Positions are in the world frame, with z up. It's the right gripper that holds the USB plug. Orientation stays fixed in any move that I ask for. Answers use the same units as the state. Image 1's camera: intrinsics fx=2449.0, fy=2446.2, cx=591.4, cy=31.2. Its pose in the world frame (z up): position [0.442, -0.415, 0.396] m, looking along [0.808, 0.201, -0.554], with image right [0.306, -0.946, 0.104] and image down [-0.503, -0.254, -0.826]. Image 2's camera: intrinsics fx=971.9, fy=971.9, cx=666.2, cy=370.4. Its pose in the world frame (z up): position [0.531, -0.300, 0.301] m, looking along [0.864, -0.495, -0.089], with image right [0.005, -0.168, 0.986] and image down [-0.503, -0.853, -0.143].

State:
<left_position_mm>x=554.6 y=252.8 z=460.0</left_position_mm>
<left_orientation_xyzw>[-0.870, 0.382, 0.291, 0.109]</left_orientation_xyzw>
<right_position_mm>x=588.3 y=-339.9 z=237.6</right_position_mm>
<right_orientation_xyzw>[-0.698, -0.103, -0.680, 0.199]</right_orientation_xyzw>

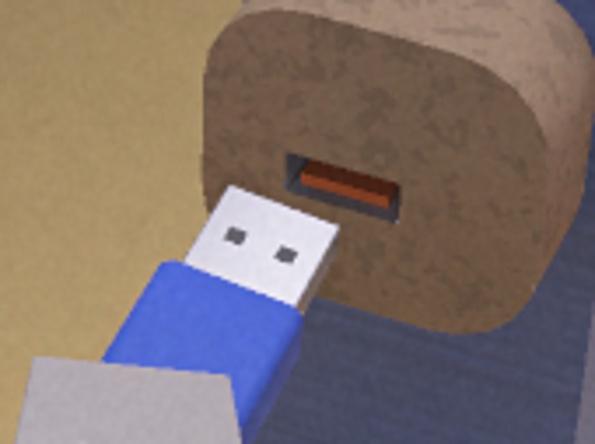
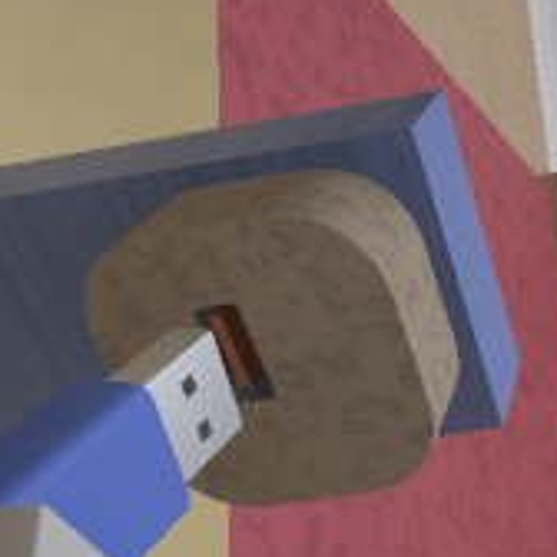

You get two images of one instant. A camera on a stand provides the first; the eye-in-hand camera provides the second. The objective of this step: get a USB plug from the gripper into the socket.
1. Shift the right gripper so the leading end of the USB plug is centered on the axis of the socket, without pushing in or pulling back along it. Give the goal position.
x=588.3 y=-342.3 z=235.6
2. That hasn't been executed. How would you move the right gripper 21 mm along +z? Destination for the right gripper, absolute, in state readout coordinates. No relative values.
x=588.3 y=-339.9 z=258.6
